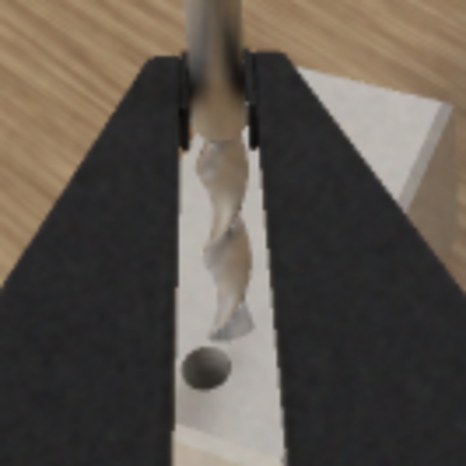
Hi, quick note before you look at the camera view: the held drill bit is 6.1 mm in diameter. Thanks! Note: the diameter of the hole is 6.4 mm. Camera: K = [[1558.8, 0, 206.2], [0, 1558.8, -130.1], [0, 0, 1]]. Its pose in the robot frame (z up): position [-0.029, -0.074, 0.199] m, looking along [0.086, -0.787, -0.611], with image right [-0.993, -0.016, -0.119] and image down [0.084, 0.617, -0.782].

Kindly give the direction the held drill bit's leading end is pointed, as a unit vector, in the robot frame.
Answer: [0.08, 0.04, -1.00]
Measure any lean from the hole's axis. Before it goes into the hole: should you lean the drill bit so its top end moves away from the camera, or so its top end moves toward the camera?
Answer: toward
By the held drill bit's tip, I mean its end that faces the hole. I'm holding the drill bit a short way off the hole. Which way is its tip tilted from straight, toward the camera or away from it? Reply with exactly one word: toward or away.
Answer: toward
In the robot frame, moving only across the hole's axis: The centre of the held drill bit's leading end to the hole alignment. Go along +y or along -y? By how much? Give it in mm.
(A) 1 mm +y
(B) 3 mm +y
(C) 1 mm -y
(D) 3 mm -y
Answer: B
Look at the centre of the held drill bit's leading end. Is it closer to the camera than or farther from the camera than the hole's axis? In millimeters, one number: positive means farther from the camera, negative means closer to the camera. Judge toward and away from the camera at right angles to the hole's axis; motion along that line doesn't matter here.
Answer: 2
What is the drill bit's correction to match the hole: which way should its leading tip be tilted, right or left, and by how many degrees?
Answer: Right, 5 degrees
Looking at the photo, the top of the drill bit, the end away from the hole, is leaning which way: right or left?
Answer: right
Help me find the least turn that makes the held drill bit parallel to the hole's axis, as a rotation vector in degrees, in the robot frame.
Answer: [-2, 4, 0]
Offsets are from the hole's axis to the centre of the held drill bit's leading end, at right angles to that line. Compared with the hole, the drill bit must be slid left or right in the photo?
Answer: Left
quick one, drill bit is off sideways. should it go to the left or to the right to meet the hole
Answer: to the left
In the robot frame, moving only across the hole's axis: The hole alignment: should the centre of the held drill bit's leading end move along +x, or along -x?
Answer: +x
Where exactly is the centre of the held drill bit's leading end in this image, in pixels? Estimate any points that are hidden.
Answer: x=230, y=331
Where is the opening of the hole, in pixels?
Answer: x=206, y=368
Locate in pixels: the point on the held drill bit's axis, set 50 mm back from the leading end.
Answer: x=214, y=31
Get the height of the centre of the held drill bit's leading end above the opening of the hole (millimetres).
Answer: 4 mm
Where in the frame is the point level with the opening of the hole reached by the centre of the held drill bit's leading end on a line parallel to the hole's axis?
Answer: x=233, y=348
